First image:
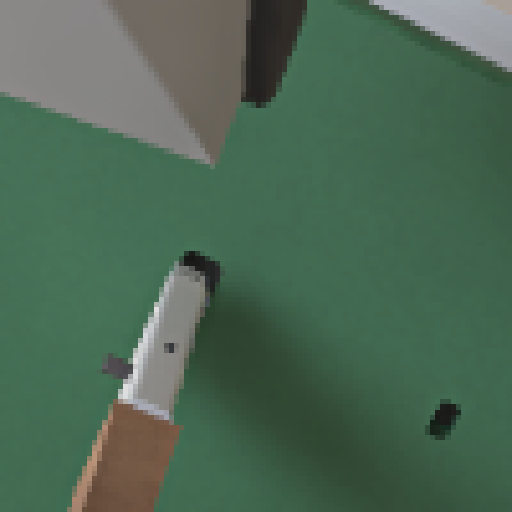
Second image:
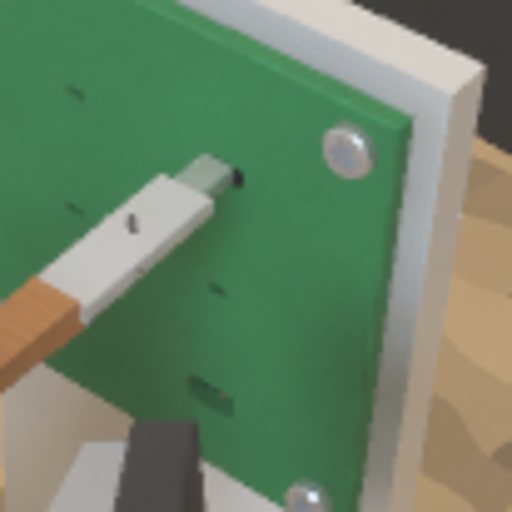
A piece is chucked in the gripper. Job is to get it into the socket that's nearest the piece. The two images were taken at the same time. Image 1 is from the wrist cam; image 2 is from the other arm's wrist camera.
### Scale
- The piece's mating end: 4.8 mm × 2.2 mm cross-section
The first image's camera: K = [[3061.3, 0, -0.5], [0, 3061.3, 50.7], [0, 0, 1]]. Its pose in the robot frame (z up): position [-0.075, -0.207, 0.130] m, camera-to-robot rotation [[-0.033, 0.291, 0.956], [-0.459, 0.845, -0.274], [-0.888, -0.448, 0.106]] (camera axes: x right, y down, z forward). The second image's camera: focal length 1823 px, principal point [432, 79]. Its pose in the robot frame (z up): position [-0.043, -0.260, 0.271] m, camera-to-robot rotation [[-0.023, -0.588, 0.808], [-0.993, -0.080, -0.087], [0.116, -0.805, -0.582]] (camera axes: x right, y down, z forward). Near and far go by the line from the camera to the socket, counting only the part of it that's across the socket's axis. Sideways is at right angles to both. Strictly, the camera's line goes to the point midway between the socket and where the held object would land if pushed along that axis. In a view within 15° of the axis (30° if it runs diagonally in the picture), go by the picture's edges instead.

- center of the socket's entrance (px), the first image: [189, 291]
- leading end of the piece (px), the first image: [177, 297]
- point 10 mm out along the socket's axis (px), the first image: [162, 338]
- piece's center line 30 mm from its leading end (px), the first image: [122, 477]
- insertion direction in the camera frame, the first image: [0.23, -0.23, 0.94]
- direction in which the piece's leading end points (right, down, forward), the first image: [0.16, -0.27, 0.95]
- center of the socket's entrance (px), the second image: [224, 171]
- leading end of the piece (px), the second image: [218, 166]
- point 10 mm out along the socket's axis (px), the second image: [170, 213]
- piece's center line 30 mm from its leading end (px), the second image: [43, 315]
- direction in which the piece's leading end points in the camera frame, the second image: [0.55, -0.50, 0.67]
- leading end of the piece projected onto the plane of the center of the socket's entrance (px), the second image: [219, 165]
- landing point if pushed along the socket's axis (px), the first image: [178, 296]

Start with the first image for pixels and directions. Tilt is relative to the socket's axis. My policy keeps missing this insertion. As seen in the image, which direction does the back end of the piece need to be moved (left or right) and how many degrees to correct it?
Left, 4.5 degrees

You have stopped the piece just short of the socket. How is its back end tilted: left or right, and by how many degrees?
Right, 4.5°

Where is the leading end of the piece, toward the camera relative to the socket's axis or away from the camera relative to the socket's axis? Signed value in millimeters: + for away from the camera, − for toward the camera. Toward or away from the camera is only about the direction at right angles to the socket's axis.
+0.7

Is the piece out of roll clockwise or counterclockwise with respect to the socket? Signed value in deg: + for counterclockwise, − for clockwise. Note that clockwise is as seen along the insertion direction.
+2.6
